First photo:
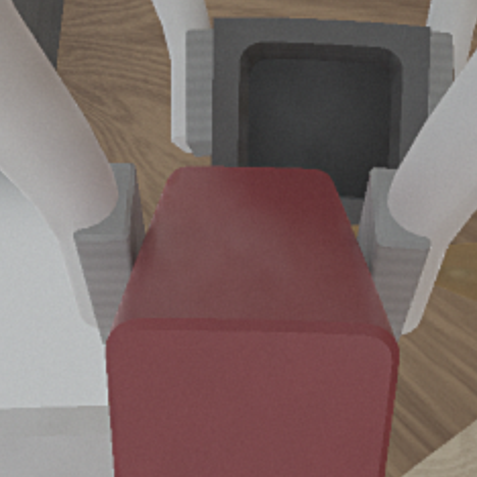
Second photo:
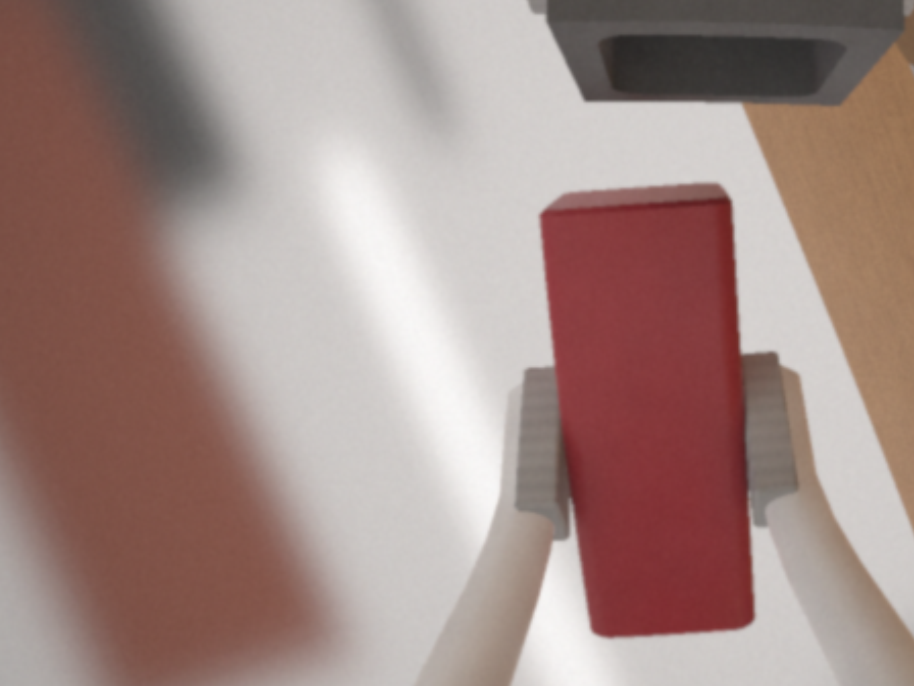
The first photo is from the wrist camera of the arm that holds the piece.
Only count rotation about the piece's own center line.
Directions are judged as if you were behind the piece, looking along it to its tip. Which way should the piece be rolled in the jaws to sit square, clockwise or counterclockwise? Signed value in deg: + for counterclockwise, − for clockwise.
0
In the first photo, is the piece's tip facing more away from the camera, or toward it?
away
